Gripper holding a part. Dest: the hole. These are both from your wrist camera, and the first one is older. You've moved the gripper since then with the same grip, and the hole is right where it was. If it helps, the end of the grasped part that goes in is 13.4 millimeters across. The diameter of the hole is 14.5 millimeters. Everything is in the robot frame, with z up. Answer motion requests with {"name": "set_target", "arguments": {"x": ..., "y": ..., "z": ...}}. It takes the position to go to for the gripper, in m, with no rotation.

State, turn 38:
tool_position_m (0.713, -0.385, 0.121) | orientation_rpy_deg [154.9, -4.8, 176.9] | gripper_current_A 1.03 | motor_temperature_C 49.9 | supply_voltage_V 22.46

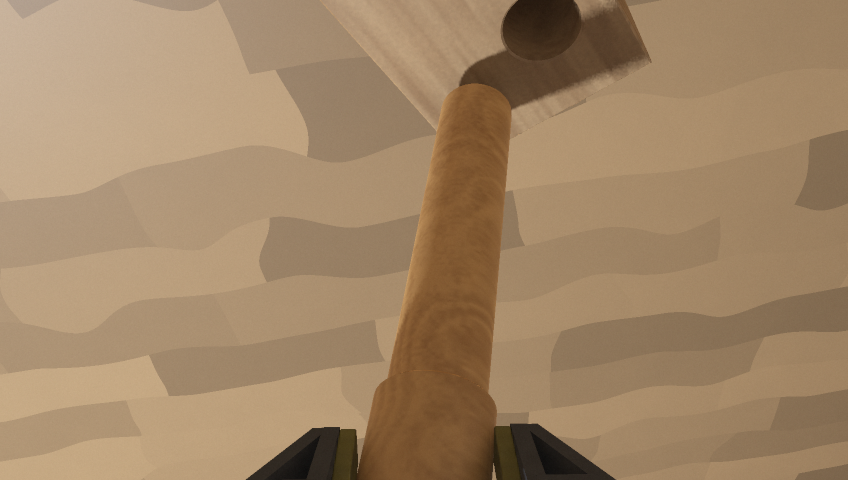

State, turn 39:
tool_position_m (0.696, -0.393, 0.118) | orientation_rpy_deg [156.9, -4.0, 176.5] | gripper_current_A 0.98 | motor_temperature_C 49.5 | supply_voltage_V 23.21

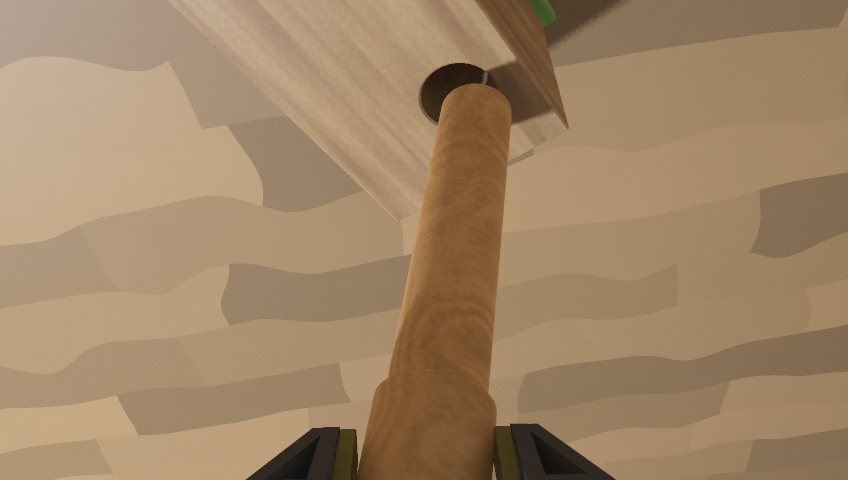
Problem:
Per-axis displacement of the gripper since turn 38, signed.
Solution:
(-0.017, -0.008, -0.003)

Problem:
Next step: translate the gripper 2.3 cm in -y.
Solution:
{"name": "set_target", "arguments": {"x": 0.696, "y": -0.416, "z": 0.118}}
